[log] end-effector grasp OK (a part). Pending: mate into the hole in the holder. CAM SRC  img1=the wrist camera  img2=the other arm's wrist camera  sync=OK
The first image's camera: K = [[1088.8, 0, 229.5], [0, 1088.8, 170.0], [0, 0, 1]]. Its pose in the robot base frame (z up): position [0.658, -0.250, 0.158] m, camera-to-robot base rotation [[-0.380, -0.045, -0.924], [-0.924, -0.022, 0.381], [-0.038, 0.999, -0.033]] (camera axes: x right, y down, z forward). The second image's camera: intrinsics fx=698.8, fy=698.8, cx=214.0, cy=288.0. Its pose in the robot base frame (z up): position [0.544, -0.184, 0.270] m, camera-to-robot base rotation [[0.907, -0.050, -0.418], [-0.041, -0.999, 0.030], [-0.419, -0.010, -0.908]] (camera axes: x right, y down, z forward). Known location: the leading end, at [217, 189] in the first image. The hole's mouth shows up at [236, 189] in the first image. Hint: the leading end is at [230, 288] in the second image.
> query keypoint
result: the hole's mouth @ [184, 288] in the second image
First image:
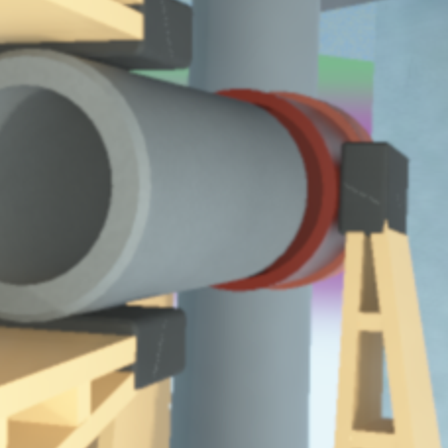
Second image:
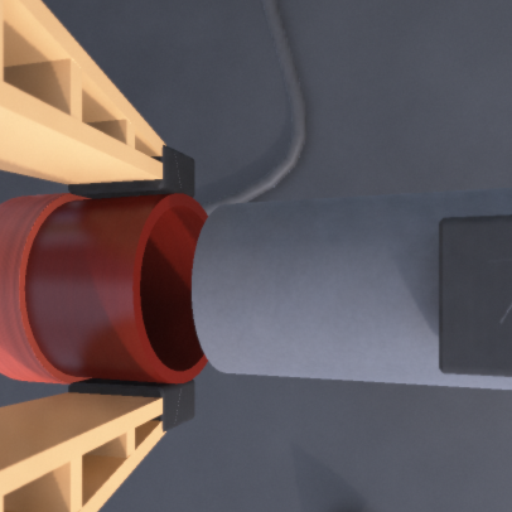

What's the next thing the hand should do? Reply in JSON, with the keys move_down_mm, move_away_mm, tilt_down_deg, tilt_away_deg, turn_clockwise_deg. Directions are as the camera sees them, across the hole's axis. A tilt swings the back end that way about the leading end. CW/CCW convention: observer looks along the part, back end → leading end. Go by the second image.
{"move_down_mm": 0.0, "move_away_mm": 0.0, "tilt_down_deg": 0, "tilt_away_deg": 0, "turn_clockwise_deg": 0}
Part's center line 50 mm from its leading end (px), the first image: [74, 186]
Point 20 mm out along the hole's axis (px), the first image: [194, 189]
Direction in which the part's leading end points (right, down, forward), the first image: [0.33, 0.02, 0.94]
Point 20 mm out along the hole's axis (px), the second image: [286, 288]
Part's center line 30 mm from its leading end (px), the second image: [401, 288]
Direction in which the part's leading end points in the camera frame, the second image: [-0.90, 0.00, 0.44]
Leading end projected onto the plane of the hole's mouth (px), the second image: [184, 288]
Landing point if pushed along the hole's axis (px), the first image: [236, 189]
